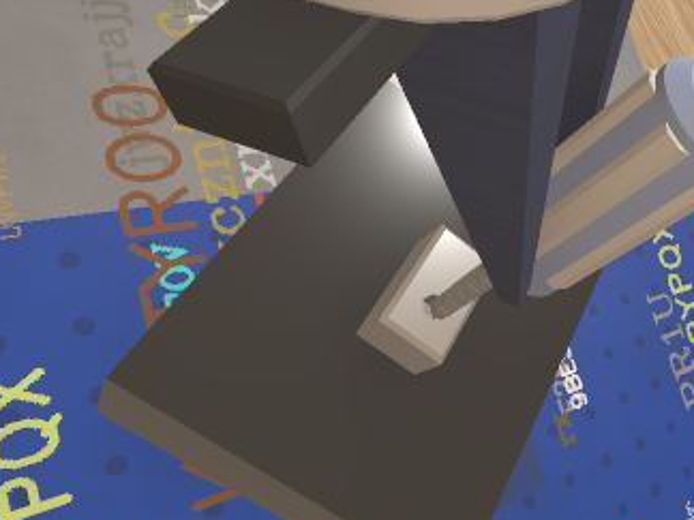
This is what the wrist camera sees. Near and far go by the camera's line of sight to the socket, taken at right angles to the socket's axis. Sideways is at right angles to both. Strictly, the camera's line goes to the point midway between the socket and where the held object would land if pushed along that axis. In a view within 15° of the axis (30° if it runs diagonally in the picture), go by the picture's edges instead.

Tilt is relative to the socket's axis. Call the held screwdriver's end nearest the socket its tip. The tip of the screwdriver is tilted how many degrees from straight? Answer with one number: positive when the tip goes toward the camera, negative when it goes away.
+9°
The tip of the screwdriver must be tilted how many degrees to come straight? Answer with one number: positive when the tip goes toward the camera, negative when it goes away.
-9°
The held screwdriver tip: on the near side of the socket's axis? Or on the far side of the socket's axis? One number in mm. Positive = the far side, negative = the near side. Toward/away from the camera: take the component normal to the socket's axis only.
1
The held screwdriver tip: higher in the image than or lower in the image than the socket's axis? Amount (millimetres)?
Lower, 1 mm
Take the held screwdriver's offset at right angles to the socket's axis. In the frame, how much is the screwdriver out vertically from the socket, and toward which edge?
1 mm, toward the bottom edge
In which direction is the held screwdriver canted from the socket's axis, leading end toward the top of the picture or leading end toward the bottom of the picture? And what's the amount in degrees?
Down, 5°
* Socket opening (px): (433, 306)
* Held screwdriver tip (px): (438, 309)
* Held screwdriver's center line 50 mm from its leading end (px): (563, 220)
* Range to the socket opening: 17.2 cm
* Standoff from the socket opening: 1 mm
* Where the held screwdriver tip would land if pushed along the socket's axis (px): (437, 310)
